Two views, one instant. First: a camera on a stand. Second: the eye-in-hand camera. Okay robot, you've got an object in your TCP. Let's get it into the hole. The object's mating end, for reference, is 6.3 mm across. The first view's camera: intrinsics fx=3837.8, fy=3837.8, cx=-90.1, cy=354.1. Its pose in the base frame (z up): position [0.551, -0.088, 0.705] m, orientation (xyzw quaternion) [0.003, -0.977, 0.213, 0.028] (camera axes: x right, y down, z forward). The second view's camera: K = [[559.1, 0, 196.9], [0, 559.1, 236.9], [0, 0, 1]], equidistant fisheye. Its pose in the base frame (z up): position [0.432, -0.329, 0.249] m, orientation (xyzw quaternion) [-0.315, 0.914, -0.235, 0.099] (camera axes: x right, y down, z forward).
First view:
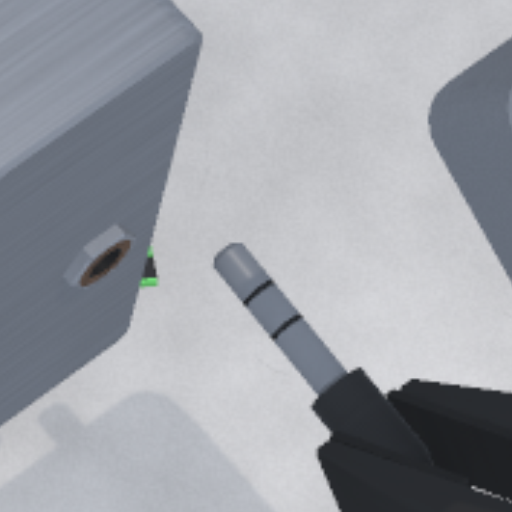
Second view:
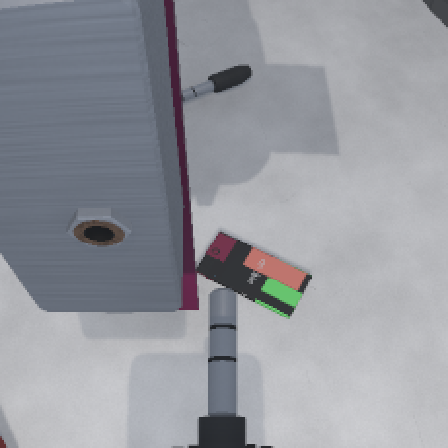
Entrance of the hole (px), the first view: (105, 263)
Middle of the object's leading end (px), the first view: (224, 250)
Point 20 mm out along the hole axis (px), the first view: (185, 352)
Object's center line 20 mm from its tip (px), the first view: (298, 341)
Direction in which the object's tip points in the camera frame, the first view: [-0.60, -0.77, 0.22]
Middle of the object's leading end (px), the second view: (223, 291)
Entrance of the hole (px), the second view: (98, 233)
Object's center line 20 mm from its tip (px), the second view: (222, 374)
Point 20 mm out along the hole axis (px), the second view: (90, 323)
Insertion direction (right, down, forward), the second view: [0.00, -0.87, 0.49]
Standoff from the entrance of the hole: 3.8 mm
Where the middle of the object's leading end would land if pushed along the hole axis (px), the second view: (222, 276)
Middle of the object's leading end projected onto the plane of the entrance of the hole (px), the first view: (209, 234)
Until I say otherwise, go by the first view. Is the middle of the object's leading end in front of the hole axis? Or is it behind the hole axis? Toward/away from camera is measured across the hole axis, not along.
Behind
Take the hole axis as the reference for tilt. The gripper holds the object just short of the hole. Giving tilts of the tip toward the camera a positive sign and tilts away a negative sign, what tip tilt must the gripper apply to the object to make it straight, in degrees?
-4.1°
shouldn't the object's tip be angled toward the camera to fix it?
no
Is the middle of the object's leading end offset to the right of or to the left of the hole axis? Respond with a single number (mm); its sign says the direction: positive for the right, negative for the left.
15.9
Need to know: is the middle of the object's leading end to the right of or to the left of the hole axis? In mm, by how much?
15.9 mm right
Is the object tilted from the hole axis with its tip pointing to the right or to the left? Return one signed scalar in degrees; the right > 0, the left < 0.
3.0
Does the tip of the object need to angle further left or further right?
Further left
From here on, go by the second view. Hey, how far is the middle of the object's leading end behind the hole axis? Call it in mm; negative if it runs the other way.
18.7
